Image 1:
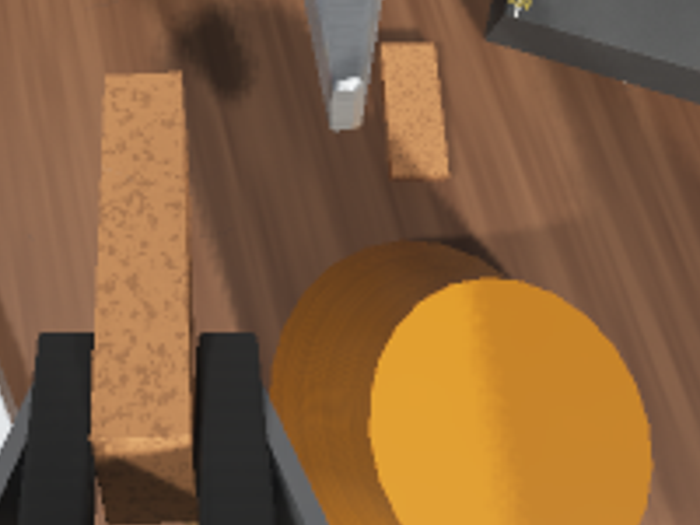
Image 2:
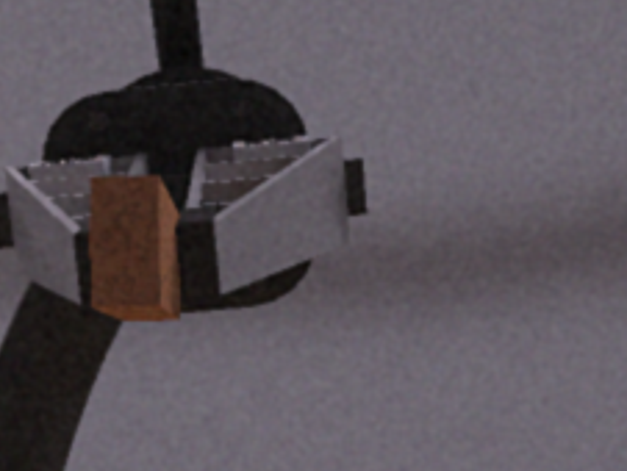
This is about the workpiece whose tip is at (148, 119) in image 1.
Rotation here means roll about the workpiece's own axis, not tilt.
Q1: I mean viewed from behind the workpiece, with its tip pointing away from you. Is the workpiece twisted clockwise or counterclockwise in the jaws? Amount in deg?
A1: counterclockwise, 4°

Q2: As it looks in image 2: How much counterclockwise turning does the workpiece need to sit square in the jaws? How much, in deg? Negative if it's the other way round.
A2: +4
